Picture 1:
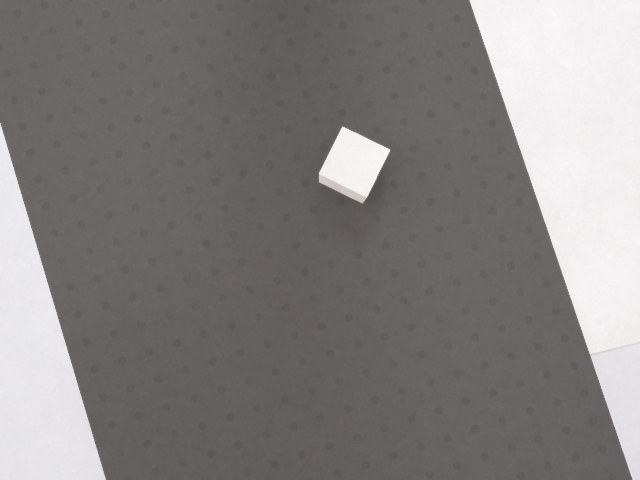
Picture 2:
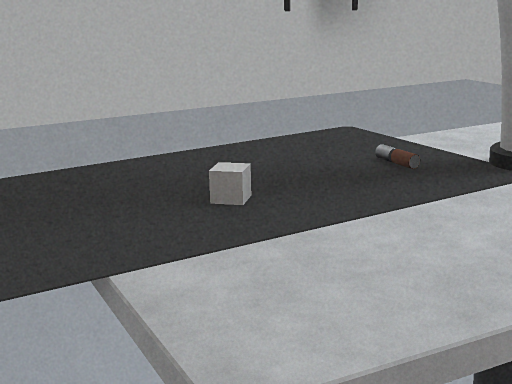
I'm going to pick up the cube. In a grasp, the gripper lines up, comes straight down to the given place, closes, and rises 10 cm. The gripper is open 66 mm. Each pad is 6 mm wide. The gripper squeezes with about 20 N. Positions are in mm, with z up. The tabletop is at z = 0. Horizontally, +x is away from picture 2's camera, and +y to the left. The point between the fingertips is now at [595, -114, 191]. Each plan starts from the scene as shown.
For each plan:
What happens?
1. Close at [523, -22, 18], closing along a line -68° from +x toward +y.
It slips out as the fingers close.
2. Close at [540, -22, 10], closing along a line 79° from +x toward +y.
It's held firmly, and lifts cleanly.
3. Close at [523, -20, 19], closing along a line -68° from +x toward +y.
A finger catches its edge, and pushes it aside.
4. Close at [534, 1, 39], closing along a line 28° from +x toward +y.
The fingers miss it, and close on air.
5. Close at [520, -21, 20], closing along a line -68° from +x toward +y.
It slips out as the fingers close.
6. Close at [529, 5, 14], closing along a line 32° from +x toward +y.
It slips out as the fingers close.
